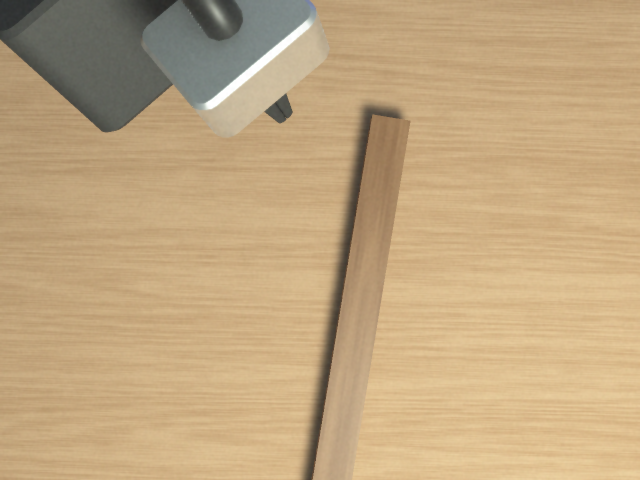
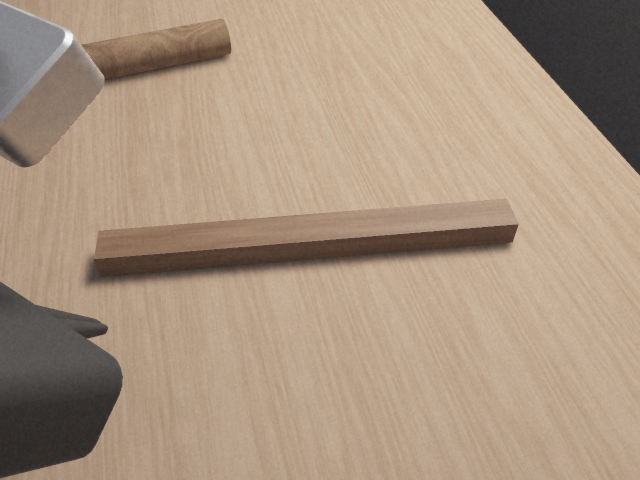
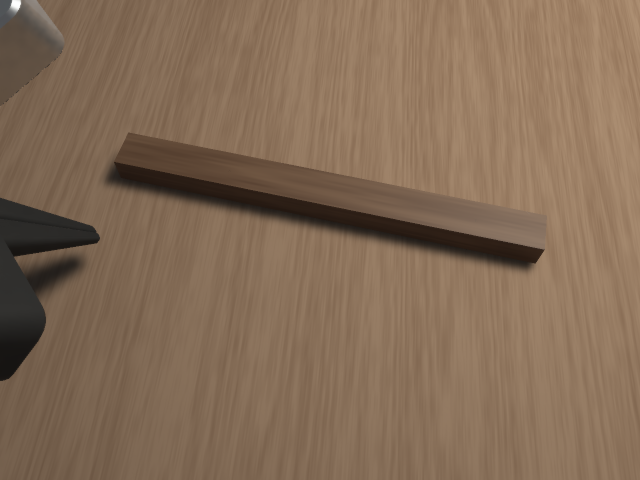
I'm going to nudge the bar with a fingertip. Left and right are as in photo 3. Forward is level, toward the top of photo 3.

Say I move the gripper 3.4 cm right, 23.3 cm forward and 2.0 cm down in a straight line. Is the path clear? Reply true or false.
false
